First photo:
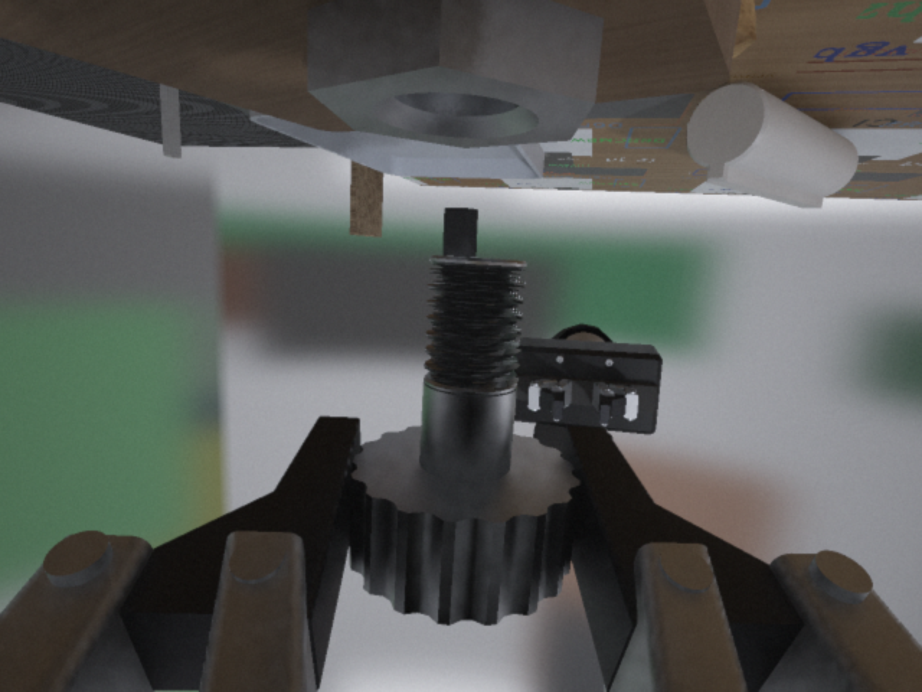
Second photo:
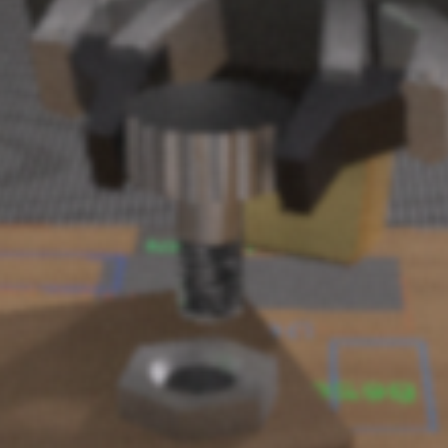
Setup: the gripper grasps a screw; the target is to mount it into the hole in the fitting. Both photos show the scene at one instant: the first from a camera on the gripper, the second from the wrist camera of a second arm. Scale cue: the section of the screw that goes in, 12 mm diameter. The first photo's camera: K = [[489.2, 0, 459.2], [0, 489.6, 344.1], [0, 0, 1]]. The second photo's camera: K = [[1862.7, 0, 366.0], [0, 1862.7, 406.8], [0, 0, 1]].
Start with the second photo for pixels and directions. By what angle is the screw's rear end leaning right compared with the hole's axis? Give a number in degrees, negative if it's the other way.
0

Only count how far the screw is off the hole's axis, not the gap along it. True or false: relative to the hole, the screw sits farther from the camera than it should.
False

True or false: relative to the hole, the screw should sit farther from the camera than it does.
True
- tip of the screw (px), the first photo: [478, 257]
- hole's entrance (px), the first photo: [455, 119]
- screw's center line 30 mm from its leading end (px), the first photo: [462, 492]
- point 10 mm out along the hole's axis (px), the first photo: [450, 215]
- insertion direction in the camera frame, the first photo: [0.06, -0.98, -0.19]
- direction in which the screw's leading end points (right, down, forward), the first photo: [0.06, -0.98, -0.18]
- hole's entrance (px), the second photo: [198, 371]
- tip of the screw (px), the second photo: [210, 309]
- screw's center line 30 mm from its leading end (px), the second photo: [209, 149]
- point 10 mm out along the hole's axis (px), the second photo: [197, 322]
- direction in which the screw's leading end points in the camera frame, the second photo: [-0.03, 0.89, 0.46]
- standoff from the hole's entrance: 14.4 mm
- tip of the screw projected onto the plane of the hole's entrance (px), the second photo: [211, 382]
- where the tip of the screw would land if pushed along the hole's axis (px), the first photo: [486, 128]

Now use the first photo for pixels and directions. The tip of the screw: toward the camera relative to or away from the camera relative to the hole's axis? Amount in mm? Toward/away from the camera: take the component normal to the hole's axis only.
away, 3.2 mm

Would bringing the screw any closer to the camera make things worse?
No
